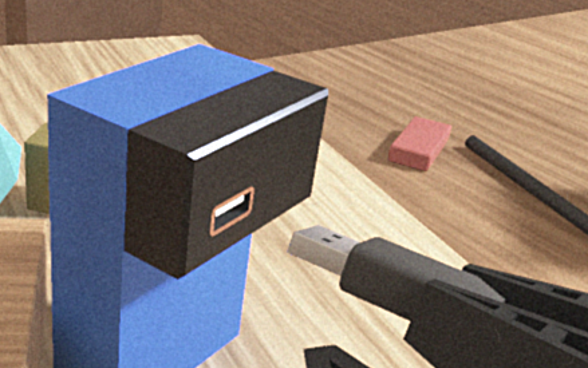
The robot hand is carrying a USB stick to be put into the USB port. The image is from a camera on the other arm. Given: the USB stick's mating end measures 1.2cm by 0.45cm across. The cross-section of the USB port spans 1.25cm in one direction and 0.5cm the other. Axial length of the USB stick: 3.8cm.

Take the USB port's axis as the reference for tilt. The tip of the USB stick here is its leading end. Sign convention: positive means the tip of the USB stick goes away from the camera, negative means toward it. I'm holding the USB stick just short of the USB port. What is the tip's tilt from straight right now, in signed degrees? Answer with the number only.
-4
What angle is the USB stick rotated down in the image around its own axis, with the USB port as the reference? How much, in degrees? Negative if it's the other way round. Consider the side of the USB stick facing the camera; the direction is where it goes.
-17
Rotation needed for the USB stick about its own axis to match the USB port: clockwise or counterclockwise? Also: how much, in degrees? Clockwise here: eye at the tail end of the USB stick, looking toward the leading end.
Counterclockwise, 17 degrees
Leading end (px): (302, 238)
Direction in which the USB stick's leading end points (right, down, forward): [-0.81, -0.37, 0.45]
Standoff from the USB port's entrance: 16.9 mm
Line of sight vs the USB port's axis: 61 degrees
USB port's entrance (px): (232, 211)
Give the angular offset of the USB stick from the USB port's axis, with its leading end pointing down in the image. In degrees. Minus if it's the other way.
1
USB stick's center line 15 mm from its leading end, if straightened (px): (370, 268)
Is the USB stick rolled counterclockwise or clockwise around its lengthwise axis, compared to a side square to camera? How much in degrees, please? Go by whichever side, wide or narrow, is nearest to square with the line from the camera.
Counterclockwise, 16 degrees
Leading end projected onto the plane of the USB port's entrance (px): (233, 206)
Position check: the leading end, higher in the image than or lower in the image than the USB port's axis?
Higher
